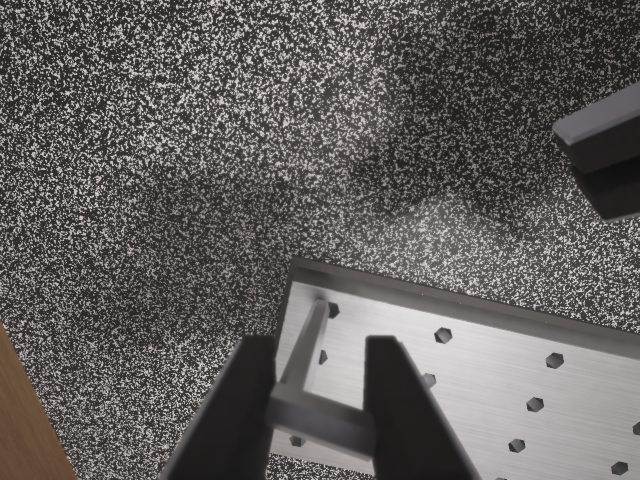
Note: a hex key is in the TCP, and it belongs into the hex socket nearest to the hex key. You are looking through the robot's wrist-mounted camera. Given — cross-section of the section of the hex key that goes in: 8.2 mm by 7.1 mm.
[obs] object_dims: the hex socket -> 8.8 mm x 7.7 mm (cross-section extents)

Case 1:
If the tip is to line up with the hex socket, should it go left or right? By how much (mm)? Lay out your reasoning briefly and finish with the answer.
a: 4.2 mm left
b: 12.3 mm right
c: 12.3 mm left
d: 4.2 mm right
Tip at (321, 307), hex socket at (330, 310)
Gap along the axis ≈ 3.4 mm
Pushed straight in, it lands at (321, 304)
Its miss has a component of 9.3 px left
Scale that way ≈ 2.24 px/mm
Offset = 9.3 / 2.24 = 4.2 mm
Final answer: d
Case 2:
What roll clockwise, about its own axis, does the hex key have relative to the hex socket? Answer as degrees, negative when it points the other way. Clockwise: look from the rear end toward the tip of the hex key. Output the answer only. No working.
1
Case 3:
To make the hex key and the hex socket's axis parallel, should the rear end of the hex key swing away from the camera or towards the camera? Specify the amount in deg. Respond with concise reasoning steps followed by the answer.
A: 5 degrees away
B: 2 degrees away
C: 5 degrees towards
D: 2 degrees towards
Tip at (321, 307)
50 mm back along its center line: (290, 402)
If it were straight, that would be at (316, 411)
The difference has a component of 6.4 px towards the camera
At about 3.97 px/mm, that's 6.4 / 3.97 = 1.6 mm
Its rear end leans asin(1.6 / 50) = 2° that way, so its tip points away from the camera
Final answer: B
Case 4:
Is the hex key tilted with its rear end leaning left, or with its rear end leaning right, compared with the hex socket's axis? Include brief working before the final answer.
Tip at (321, 307)
50 mm back along its center line: (290, 402)
If it were straight, that would be at (316, 411)
The difference has a component of 25.9 px left
At about 4.56 px/mm, that's 25.9 / 4.56 = 5.7 mm
Its rear end leans asin(5.7 / 50) = 7° that way, so its tip points right
Final answer: left
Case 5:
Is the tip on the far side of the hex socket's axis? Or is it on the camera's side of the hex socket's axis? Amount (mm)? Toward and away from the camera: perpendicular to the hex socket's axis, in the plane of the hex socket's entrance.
2.9 mm to the camera's side
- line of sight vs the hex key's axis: 25 degrees
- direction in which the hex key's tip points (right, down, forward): [0.14, -0.13, 0.98]
